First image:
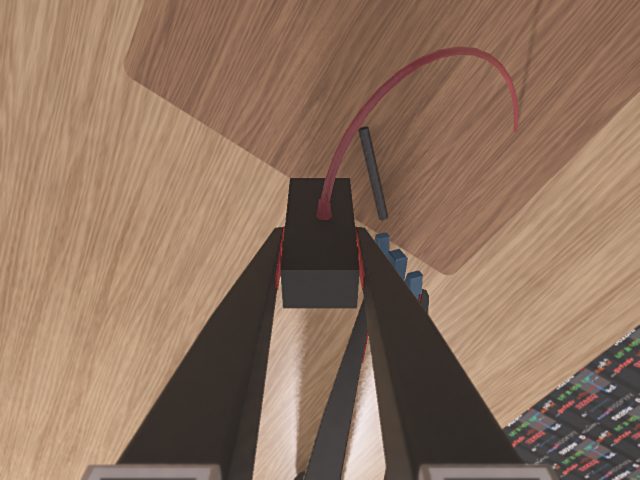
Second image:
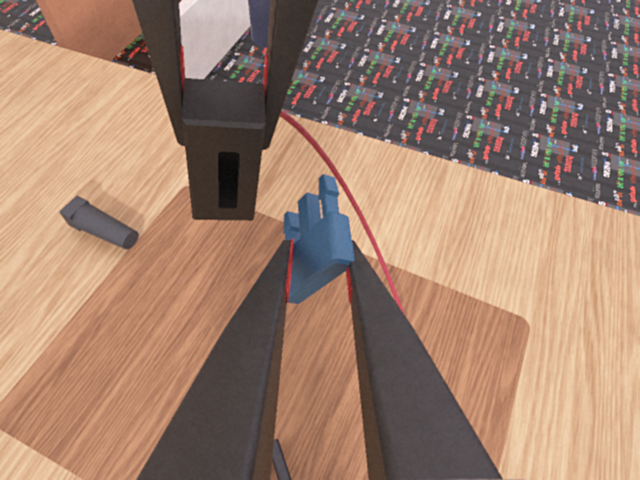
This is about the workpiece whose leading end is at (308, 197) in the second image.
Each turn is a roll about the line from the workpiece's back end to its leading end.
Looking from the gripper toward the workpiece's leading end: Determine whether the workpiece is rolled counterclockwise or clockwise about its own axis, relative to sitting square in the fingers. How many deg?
31 degrees clockwise
